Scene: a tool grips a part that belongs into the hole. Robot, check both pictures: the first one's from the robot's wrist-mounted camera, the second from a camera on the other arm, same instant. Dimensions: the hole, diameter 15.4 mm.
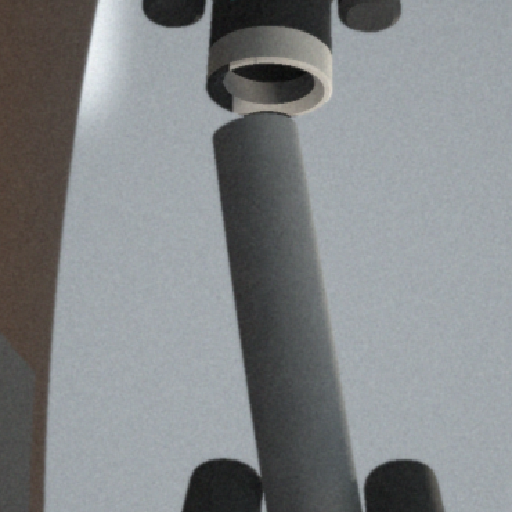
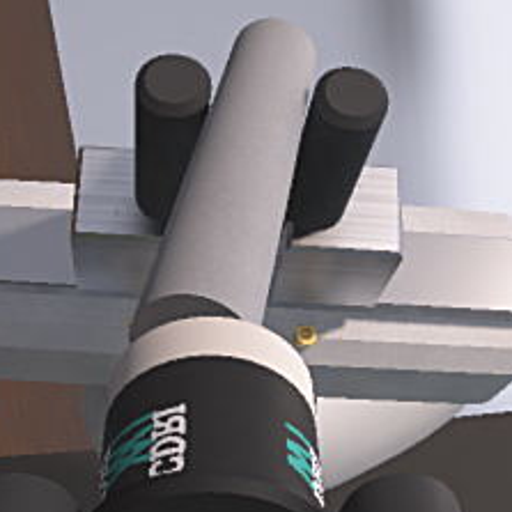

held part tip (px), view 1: x=255, y=134
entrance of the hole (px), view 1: x=268, y=91
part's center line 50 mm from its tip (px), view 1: x=303, y=443
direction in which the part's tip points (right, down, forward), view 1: [-0.16, -0.98, 0.14]
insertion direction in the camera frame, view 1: [0.01, -0.99, 0.15]
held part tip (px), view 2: x=191, y=345
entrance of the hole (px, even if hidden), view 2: x=210, y=394
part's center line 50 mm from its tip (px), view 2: x=252, y=133
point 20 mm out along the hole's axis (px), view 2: x=210, y=282
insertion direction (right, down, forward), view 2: [0.00, 0.58, -0.81]
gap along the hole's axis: 8.1 mm
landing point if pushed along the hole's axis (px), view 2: x=190, y=394
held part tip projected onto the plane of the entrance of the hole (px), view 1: x=256, y=91

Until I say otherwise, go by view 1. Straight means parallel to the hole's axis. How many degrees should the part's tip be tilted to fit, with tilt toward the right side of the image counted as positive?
9°

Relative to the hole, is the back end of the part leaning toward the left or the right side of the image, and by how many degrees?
Toward the right side, 9 degrees

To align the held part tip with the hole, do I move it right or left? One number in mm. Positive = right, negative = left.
2.1

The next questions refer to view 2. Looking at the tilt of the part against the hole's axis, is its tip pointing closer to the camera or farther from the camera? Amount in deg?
0 degrees
